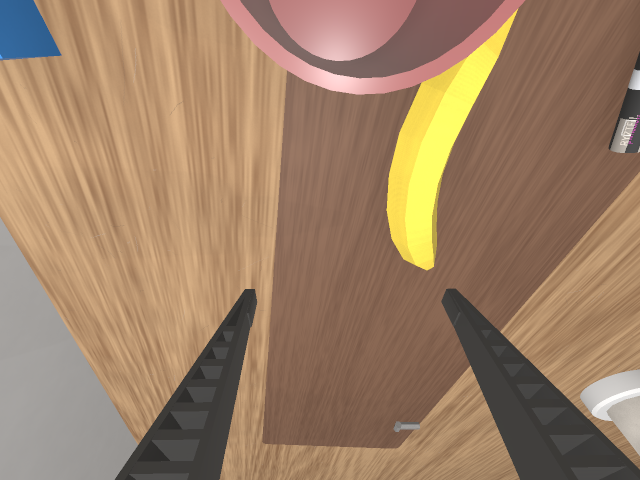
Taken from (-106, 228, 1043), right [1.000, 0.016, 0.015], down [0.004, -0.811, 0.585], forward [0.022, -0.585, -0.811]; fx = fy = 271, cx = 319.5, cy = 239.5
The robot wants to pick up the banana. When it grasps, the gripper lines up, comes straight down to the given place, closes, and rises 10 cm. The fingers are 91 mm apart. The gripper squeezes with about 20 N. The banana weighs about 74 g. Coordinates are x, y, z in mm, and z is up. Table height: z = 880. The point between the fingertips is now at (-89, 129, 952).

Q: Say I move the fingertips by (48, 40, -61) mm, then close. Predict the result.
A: It's held firmly, and lifts cleanly.
